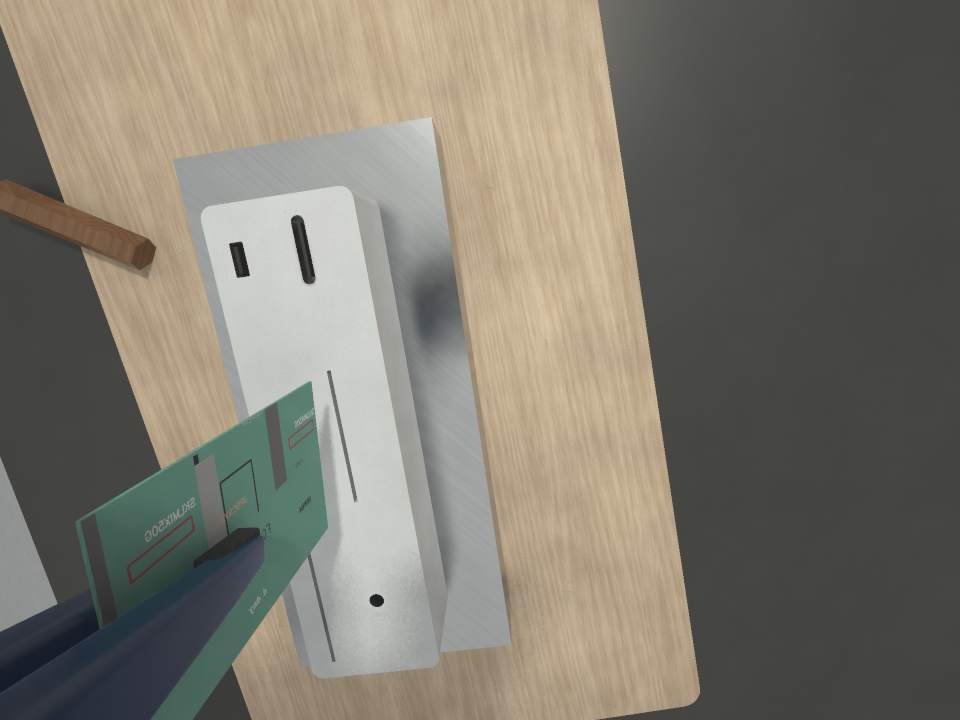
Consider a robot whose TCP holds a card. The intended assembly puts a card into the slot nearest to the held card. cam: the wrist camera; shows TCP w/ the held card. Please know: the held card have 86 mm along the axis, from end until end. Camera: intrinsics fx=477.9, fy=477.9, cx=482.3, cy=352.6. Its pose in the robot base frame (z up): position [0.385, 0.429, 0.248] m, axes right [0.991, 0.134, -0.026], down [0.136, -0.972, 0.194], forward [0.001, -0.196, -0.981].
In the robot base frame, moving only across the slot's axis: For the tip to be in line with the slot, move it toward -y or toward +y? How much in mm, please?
-y, 1.4 mm
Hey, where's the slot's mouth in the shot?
(342, 438)
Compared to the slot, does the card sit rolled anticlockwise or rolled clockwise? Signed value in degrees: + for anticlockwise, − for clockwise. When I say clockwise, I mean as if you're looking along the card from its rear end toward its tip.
-6
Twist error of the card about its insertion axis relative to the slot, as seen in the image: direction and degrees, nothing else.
clockwise 6°
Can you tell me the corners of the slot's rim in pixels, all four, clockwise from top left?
(327, 372), (331, 372), (357, 500), (353, 500)
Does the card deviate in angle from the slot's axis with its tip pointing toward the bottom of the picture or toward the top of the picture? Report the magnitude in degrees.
up, 1°
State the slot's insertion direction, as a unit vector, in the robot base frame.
[0.00, 0.00, -1.00]
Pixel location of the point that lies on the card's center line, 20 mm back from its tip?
(291, 483)
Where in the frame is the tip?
(319, 456)
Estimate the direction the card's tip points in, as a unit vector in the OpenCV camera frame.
[0.08, -0.20, 0.98]
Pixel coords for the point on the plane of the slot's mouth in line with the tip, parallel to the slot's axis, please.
(338, 434)
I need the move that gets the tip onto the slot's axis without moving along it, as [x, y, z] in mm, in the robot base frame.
[1.6, -1.4, 0.0]
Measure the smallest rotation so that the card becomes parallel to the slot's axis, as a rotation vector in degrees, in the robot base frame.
[-1, 3, 0]
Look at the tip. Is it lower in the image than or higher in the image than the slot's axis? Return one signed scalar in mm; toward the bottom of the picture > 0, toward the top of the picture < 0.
-1.6
